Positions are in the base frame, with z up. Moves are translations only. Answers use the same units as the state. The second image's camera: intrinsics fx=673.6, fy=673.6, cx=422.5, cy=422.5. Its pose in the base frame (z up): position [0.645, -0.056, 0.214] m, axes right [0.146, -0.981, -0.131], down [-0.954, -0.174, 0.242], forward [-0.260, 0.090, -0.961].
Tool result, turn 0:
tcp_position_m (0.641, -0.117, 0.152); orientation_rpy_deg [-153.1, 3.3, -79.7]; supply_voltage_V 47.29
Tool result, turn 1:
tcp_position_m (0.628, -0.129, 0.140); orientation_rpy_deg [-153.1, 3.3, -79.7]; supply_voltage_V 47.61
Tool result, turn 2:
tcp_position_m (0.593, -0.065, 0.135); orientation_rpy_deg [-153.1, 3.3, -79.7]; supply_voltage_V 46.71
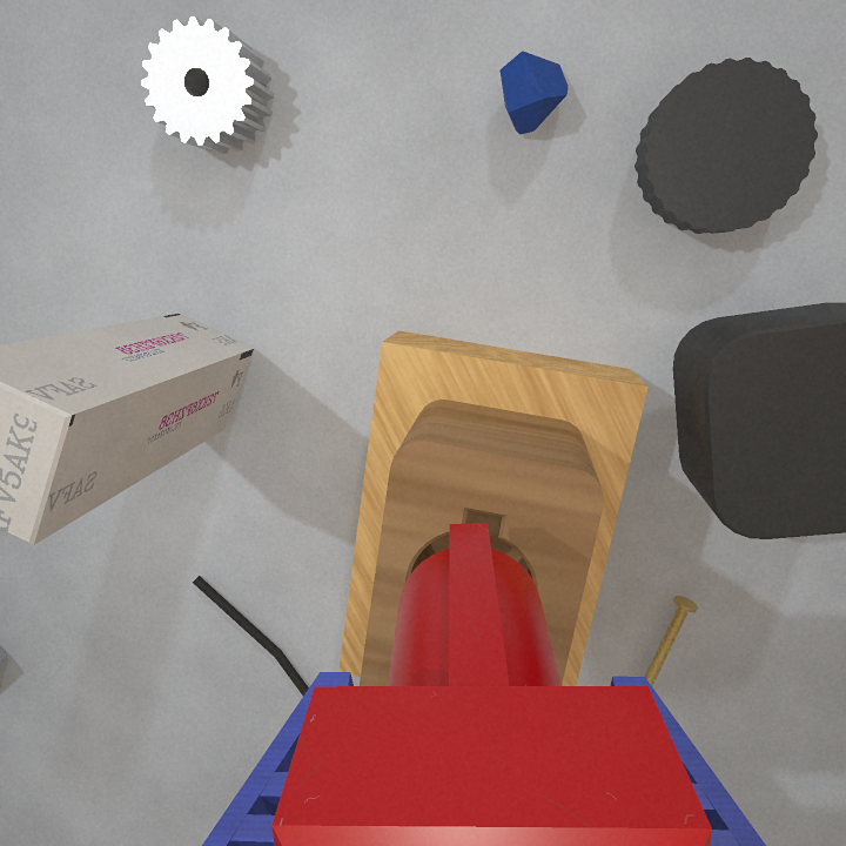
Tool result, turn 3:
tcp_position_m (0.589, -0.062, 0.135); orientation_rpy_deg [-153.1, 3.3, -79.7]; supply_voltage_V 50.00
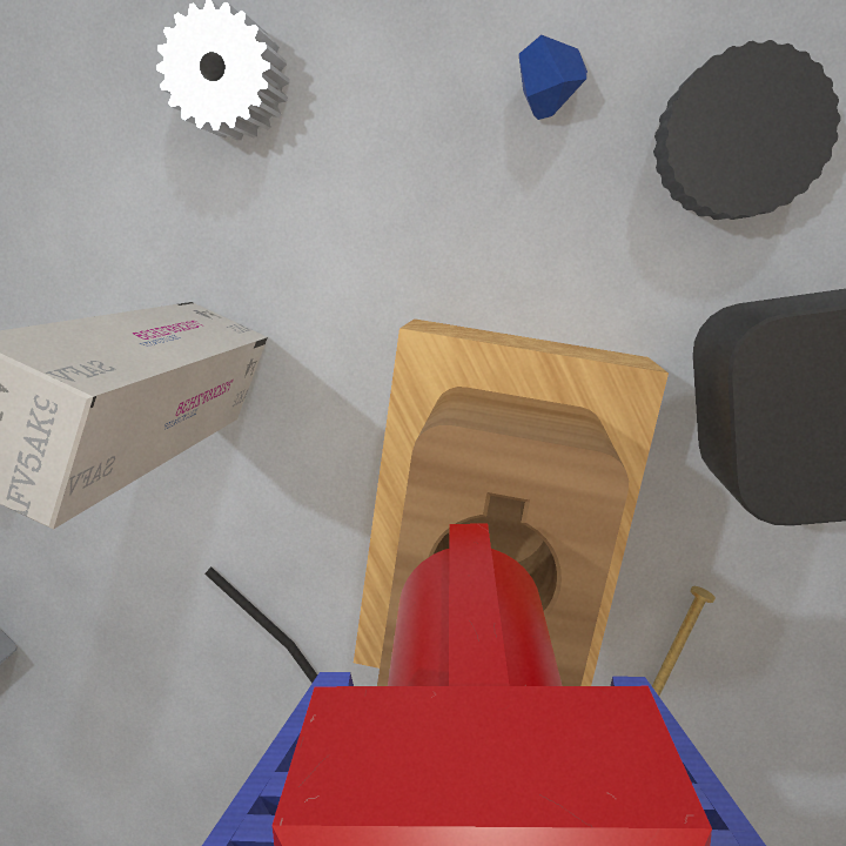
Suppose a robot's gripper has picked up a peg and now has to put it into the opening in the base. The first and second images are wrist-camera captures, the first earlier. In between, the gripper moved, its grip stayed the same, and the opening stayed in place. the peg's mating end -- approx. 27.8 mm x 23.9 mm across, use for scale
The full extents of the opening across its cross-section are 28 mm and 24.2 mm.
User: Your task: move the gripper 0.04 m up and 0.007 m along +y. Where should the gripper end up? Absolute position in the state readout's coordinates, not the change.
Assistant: (0.589, -0.055, 0.175)
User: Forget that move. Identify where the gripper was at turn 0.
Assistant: (0.641, -0.117, 0.152)
